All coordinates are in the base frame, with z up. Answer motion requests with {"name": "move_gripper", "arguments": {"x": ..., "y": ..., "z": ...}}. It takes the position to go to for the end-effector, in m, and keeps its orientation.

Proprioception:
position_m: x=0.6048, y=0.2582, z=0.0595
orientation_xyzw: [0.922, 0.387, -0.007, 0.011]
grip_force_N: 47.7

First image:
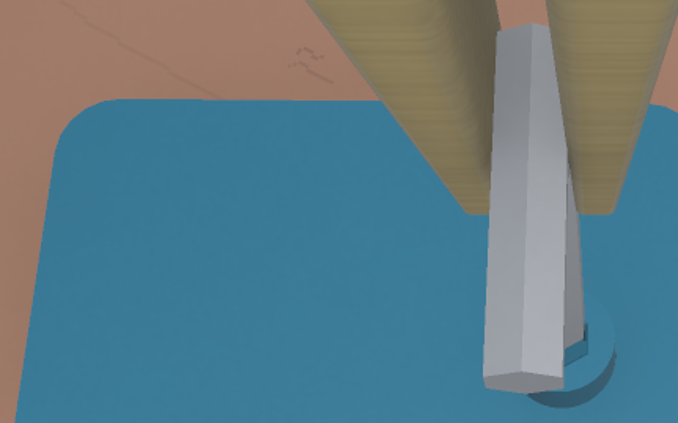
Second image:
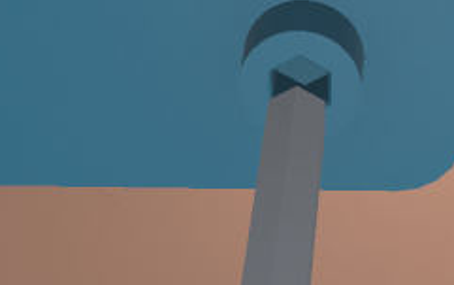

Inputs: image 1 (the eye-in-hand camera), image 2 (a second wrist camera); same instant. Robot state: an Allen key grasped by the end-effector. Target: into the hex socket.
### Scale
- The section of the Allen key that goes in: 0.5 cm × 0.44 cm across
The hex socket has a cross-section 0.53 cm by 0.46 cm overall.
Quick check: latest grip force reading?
47.7 N

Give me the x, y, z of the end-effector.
x=0.6048, y=0.2582, z=0.0595
